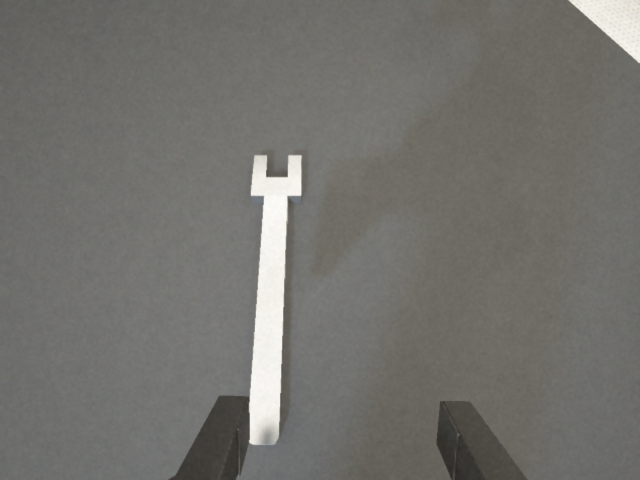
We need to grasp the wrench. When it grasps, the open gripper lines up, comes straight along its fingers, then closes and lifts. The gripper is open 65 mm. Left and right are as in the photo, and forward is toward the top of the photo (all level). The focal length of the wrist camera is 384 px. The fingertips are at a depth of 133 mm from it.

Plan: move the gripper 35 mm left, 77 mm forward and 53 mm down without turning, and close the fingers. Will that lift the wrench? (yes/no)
yes

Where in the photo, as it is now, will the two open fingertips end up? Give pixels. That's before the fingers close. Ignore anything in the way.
(214, 275) and (329, 278)

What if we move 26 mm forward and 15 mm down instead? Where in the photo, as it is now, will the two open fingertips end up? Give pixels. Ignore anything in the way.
(260, 350) and (418, 354)

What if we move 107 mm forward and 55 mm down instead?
(278, 232) and (385, 235)
